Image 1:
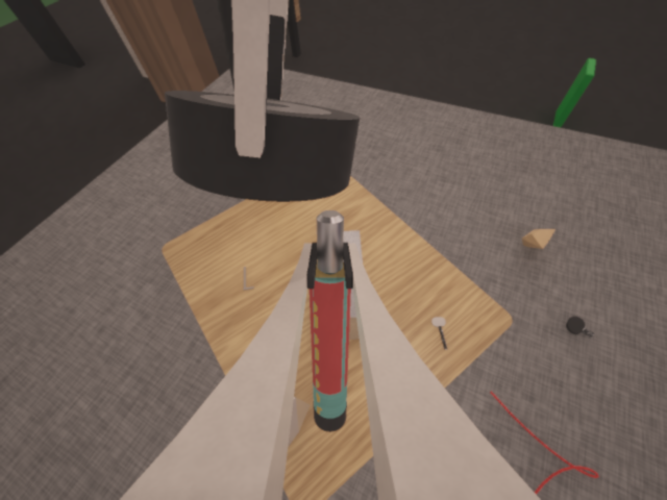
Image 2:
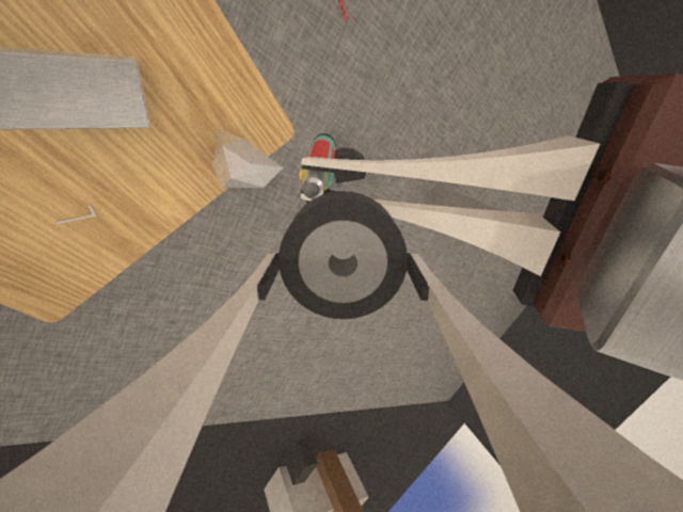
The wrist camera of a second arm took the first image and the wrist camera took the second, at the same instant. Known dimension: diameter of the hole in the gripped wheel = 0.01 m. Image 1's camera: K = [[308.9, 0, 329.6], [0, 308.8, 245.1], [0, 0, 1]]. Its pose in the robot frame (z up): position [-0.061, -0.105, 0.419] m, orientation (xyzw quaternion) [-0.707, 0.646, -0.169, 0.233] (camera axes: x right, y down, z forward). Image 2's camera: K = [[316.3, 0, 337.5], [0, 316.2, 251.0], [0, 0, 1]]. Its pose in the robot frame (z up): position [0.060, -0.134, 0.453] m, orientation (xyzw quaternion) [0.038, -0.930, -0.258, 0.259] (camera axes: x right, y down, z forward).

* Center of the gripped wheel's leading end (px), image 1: [266, 173]
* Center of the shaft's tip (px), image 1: [330, 213]
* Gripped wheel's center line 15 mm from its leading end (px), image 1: [268, 111]
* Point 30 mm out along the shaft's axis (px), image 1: [330, 114]
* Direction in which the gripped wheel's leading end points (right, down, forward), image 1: [-0.13, 0.88, 0.45]
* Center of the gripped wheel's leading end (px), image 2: [342, 247]
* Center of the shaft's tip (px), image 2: [312, 189]
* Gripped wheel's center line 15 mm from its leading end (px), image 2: [342, 261]
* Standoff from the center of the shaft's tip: 17.1 mm
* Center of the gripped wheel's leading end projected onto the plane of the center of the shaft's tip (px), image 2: [342, 229]
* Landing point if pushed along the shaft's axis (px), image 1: [272, 232]
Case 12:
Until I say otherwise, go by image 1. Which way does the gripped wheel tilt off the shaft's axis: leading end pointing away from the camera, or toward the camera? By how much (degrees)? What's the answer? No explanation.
Toward, 1 degree
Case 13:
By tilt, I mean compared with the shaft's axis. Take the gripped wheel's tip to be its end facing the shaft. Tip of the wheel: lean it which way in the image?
Right
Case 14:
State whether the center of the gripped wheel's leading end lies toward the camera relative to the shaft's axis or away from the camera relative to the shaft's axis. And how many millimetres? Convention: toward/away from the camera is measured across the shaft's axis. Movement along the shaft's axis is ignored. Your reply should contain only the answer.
Toward, 12.1 mm
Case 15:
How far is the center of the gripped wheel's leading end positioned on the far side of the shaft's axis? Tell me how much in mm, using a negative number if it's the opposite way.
-12.1
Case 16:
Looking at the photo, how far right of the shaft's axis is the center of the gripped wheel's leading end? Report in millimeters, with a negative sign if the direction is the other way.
-17.9
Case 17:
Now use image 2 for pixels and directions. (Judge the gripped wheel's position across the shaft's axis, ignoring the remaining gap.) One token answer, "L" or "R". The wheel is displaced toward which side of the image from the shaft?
R
